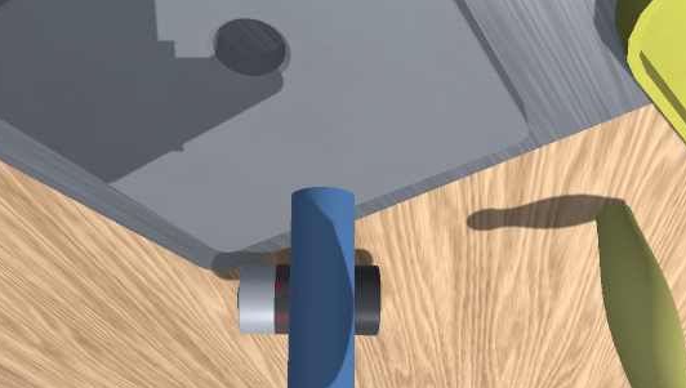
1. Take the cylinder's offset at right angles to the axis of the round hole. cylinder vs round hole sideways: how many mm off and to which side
16 mm, right

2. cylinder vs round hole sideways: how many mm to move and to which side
16 mm, left

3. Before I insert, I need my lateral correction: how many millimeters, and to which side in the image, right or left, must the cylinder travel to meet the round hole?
16 mm, left

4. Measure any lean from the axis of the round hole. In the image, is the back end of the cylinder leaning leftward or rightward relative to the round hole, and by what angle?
Rightward, 1.6°

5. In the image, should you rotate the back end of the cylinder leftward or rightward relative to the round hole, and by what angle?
Leftward, 1.6°

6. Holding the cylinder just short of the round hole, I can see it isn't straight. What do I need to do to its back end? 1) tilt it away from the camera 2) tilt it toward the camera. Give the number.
2

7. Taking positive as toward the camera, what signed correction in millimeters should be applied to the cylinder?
+5 mm

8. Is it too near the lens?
No
